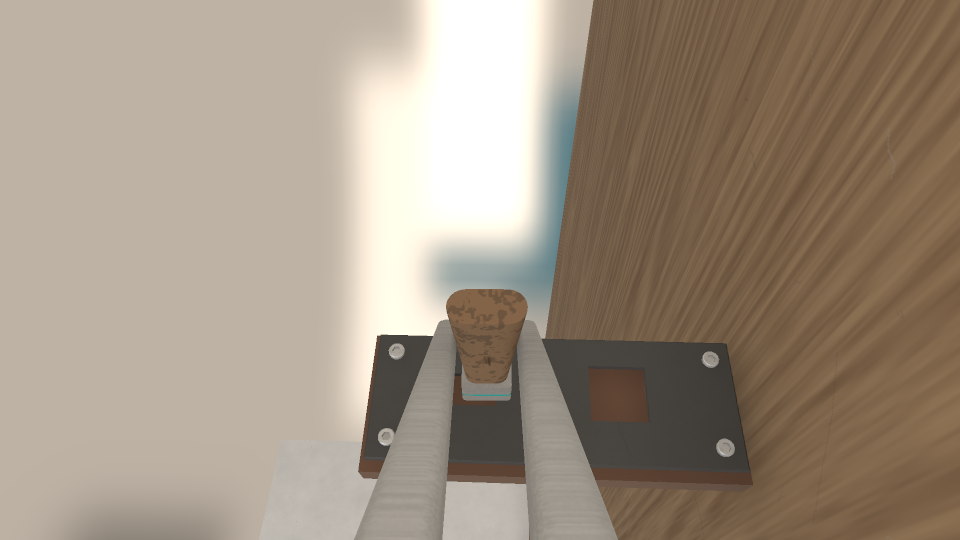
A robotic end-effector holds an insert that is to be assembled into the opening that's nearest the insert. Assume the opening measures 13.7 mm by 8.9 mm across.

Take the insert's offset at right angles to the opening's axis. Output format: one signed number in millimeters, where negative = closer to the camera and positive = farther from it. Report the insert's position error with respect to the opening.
-2.5
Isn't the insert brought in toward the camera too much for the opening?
Yes
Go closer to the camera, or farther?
Farther.
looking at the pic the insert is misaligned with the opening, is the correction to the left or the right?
to the left
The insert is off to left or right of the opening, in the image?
Right
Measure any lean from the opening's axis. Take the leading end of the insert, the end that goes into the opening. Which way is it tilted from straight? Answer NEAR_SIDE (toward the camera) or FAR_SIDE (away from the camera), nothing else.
NEAR_SIDE
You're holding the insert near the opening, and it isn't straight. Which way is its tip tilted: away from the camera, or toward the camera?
toward
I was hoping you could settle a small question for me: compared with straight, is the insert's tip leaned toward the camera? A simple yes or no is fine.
Yes
